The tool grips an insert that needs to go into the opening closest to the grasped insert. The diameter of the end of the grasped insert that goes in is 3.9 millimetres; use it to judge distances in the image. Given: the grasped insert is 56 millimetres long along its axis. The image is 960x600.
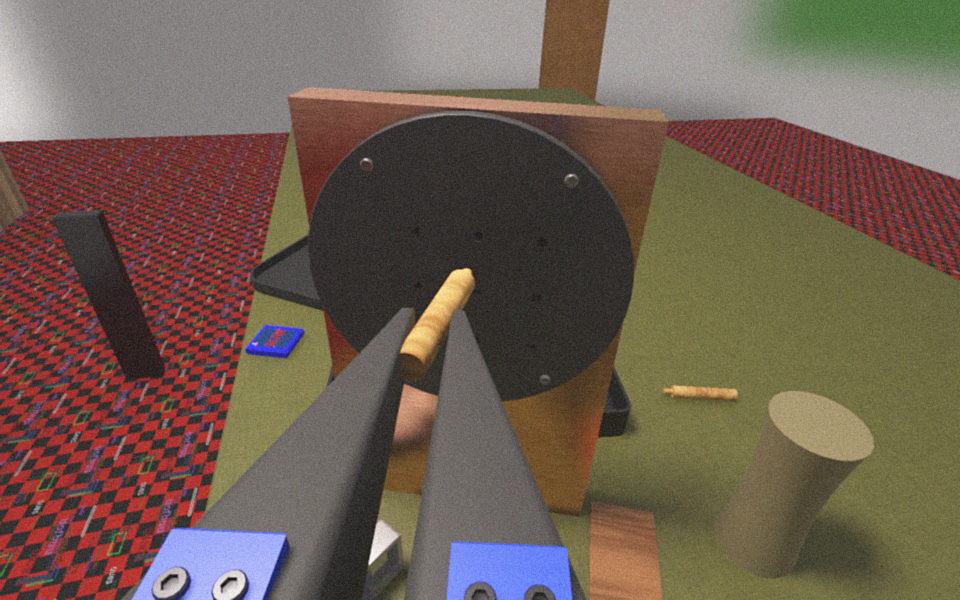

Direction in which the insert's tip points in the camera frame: [0.24, -0.47, 0.85]
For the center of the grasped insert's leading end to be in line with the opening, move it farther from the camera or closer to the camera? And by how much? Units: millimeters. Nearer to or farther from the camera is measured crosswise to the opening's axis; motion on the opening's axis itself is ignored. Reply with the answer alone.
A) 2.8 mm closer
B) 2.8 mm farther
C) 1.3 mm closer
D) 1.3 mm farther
B
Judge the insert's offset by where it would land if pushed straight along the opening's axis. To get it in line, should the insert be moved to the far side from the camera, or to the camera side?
To the far side from the camera, 2.8 mm.
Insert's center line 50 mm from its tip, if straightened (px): [437, 365]
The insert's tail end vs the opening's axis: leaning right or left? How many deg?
Left, 7°
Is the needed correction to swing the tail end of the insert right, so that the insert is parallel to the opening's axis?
Yes
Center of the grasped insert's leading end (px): [467, 273]
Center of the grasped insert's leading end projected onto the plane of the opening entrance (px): [480, 231]
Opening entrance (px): [478, 236]
